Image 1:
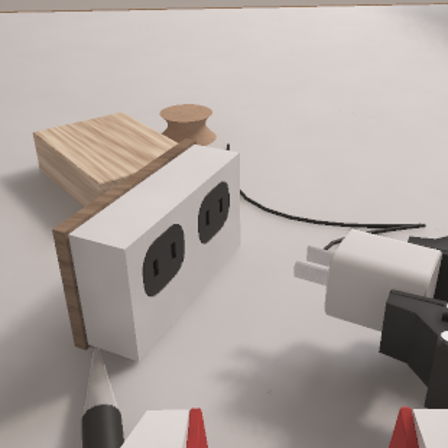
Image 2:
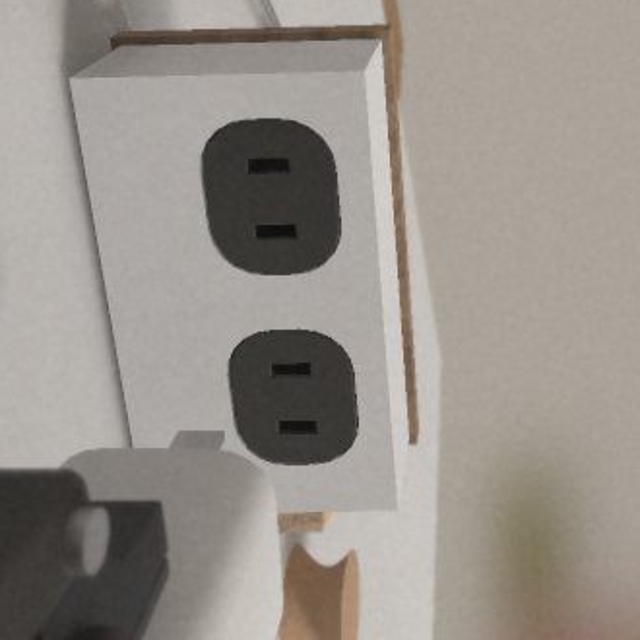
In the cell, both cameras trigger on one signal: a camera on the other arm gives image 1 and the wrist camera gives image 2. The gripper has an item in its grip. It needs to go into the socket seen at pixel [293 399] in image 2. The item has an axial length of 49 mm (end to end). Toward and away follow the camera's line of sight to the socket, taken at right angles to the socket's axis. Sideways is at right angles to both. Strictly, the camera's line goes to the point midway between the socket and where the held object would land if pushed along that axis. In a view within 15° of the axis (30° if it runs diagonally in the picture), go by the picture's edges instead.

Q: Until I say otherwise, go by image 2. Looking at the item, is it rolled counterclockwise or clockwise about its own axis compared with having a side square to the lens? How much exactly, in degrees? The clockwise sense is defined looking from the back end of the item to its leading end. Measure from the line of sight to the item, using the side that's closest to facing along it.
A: Counterclockwise, 27.0°
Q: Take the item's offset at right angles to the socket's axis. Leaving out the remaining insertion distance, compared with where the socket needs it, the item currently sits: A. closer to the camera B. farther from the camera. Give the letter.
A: A
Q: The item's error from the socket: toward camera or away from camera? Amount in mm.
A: Toward camera, 17.3 mm.
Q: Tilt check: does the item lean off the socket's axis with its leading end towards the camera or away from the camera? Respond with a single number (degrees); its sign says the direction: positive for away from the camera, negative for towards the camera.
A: 2.2
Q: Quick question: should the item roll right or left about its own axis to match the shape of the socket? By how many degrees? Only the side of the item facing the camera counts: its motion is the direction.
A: Left, 1.6°
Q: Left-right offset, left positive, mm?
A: 8.6 mm
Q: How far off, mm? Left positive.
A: 8.6 mm
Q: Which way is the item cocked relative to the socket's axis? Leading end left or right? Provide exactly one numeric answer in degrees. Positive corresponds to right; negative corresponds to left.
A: 1.4
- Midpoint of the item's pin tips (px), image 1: (301, 260)
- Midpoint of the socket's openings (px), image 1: (214, 212)
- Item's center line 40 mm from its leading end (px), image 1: (403, 289)
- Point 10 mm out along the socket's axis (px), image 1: (235, 217)
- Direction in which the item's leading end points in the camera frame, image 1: [-0.90, -0.23, 0.38]
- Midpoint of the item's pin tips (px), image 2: (206, 473)
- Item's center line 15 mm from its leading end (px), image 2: (171, 545)
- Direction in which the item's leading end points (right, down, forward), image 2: [0.01, -0.28, 0.96]
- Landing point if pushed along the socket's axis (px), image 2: (279, 309)
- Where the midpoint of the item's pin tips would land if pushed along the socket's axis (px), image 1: (193, 234)
